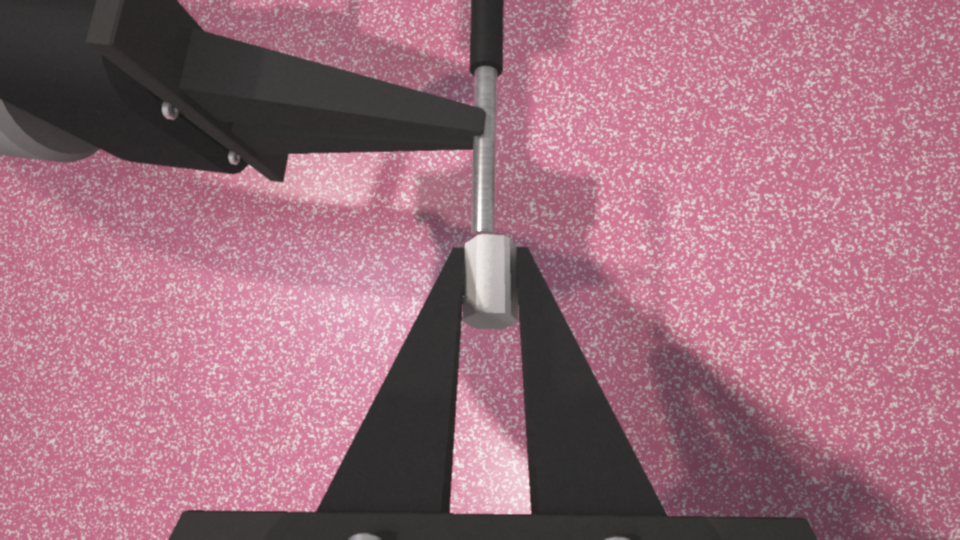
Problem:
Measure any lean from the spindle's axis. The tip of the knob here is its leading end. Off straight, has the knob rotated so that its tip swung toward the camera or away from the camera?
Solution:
Away from the camera

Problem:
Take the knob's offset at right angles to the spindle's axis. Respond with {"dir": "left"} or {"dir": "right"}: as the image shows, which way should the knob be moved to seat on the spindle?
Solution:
{"dir": "left"}
